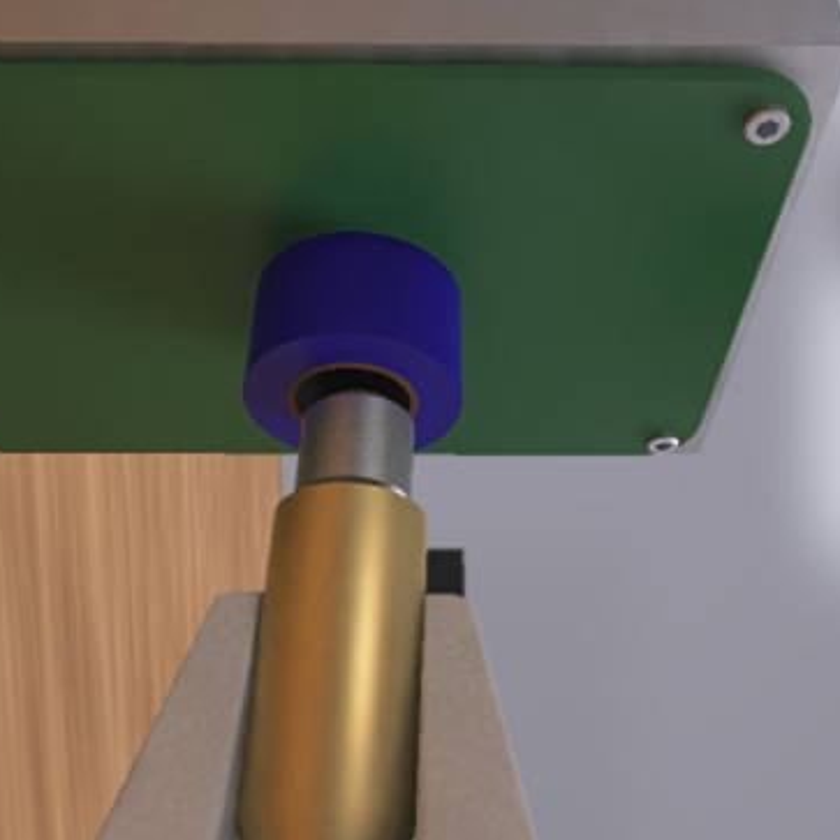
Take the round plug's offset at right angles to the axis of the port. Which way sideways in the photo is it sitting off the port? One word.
right
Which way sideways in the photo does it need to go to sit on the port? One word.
left
